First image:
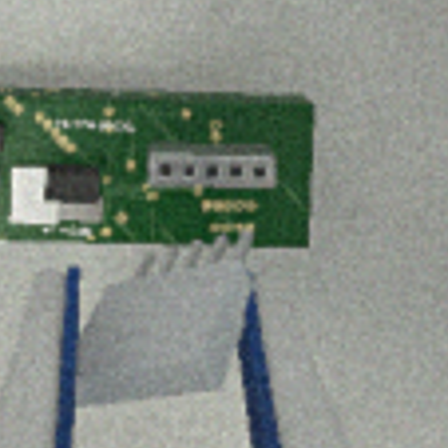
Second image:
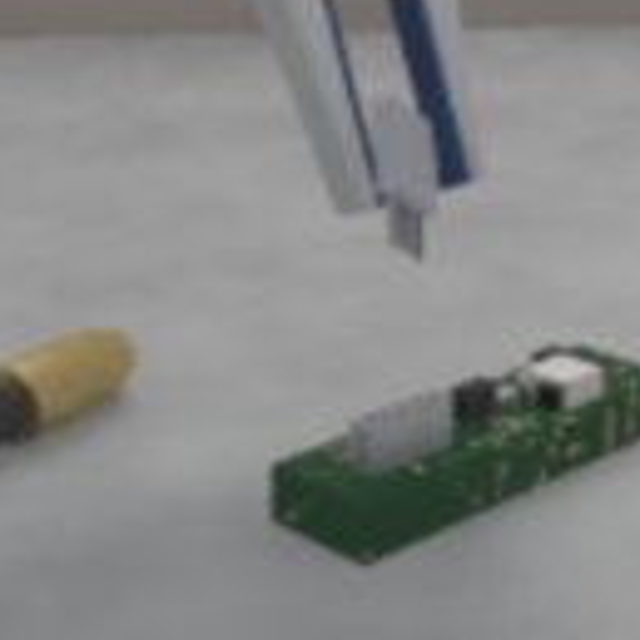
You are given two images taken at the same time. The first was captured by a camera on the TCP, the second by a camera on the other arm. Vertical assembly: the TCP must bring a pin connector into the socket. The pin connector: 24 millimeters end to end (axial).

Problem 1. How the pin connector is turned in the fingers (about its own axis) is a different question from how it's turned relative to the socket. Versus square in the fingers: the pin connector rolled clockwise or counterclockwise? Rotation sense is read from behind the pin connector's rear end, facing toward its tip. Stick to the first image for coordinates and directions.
Counterclockwise

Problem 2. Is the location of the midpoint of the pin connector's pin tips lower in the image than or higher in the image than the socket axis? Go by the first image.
Lower

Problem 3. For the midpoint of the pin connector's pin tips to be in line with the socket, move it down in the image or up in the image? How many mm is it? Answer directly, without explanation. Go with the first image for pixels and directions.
Up, 3.2 mm

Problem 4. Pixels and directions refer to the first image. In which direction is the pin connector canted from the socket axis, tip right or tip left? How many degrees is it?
Right, 21°

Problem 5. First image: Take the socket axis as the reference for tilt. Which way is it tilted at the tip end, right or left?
right

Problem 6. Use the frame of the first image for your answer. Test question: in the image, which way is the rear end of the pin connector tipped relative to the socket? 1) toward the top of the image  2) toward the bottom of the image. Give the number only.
2

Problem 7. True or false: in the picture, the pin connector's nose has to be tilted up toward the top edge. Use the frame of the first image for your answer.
False

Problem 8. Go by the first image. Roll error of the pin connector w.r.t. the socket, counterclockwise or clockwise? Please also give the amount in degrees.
Counterclockwise, 26°
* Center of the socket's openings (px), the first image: (212, 171)
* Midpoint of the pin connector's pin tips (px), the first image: (198, 243)
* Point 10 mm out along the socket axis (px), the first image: (220, 188)
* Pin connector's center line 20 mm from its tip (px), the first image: (147, 356)
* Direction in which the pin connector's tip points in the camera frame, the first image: [0.35, -0.43, 0.83]
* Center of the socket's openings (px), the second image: (402, 406)
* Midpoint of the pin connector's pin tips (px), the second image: (405, 252)
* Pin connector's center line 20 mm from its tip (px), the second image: (404, 136)
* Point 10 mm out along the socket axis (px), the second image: (401, 349)
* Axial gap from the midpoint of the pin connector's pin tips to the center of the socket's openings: 25.0 mm
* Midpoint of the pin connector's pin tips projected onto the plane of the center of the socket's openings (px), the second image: (406, 394)
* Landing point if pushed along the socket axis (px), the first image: (184, 192)

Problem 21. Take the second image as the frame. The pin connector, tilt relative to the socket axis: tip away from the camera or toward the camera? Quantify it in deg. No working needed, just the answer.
Toward, 30°

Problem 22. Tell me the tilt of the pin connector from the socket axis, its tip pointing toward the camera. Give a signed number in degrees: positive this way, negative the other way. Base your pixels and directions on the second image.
30

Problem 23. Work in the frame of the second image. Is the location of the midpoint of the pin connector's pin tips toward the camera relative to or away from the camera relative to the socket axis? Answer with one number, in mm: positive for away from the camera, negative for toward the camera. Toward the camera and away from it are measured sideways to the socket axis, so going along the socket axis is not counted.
5.2

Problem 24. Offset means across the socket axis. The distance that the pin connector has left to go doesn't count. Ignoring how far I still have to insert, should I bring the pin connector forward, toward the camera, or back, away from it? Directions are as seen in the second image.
I should bring it forward.
